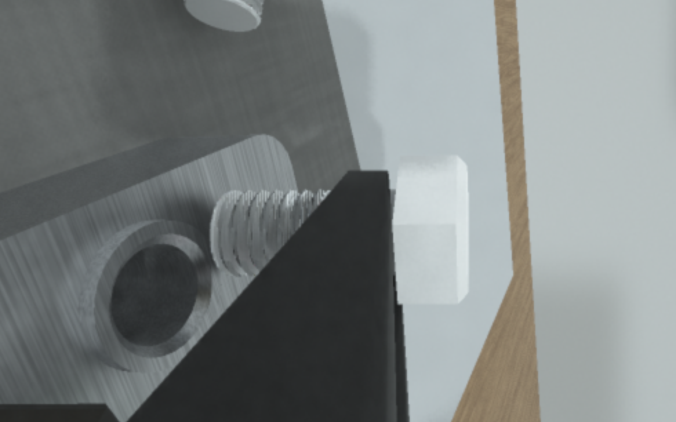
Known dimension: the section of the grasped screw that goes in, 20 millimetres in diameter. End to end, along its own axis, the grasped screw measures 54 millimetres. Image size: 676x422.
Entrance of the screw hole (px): (166, 294)
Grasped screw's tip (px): (230, 233)
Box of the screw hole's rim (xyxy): [119, 244, 205, 347]
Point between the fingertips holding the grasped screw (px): (375, 215)
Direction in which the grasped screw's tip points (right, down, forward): [-1.00, 0.01, 0.00]
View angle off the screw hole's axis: 44°
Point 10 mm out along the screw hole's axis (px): (207, 297)
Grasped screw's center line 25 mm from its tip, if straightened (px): (327, 235)
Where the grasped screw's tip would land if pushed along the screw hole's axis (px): (220, 232)
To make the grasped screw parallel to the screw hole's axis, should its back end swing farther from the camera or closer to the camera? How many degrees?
16° closer
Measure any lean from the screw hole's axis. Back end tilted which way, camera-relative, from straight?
Away from the camera.
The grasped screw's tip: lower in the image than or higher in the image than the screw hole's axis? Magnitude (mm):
13 mm higher
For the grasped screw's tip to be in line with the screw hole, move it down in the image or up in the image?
Down
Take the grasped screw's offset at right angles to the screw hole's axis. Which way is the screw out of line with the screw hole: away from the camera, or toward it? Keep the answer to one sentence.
It is out of line away from the camera.
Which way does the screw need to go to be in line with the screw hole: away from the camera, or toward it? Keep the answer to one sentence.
It needs to go toward the camera.
